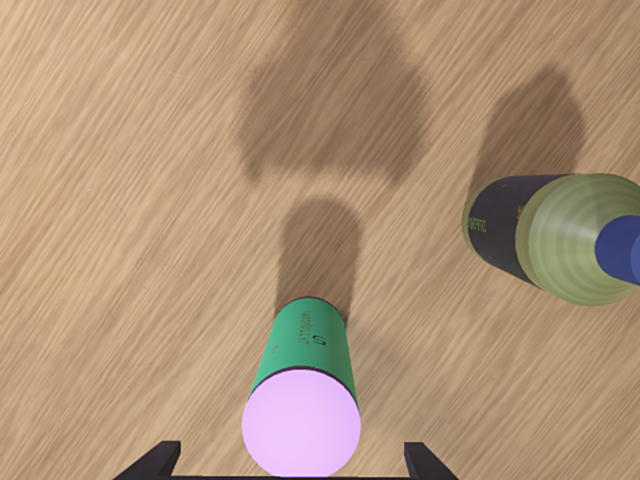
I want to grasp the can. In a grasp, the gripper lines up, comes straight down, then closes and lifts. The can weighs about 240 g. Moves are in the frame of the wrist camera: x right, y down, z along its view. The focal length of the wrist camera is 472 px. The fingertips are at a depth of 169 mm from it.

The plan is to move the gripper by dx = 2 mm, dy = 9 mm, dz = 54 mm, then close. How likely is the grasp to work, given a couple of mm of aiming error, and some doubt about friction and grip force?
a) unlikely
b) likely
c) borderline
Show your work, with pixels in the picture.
Open fingertips: [218, 414] and [387, 415]
Their height above the table: 121 mm
Way in: clear.
The fingers overlap it by 13 mm from their tips.
Width at the pads: 52 mm
Once gripped, the pads press on it head-on.
Weight: about 240 g
Center of mass: [306, 367], 1 mm horizontally from the middle of where it's gripped
The pads can hold that.
Answer: b

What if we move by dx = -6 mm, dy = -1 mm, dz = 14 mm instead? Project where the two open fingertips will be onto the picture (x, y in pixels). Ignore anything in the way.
[174, 426] and [380, 428]

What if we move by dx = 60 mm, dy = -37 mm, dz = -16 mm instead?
[351, 353] and [597, 354]

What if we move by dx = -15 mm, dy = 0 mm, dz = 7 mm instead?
[145, 438] and [360, 439]

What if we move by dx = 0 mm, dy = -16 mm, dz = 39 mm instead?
[206, 372] and [388, 373]

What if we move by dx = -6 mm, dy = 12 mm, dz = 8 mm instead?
[171, 469] and [383, 470]
